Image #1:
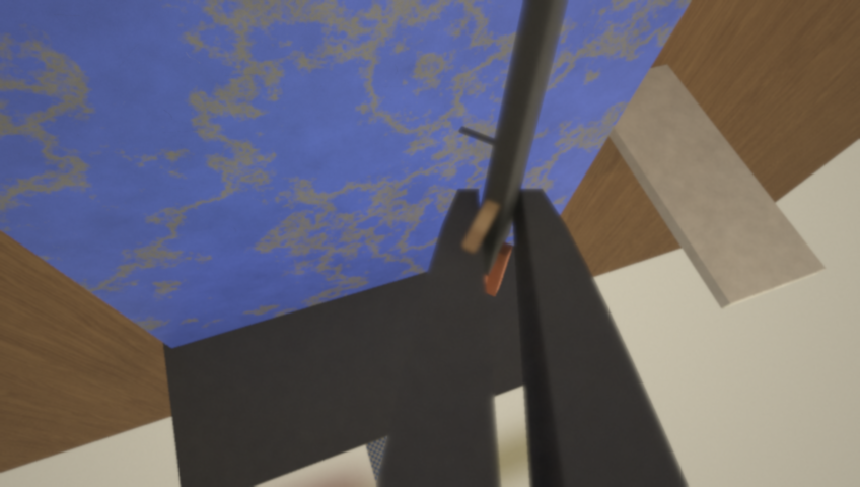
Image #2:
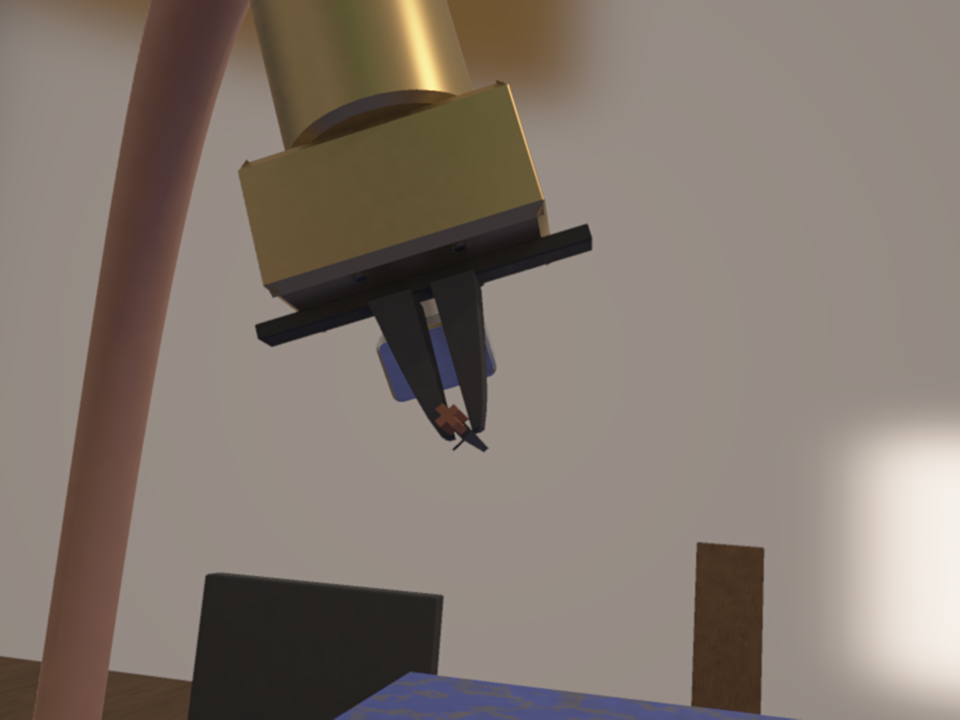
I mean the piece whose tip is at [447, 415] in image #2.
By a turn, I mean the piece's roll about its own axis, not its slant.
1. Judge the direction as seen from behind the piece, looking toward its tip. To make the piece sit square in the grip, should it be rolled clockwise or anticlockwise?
anticlockwise
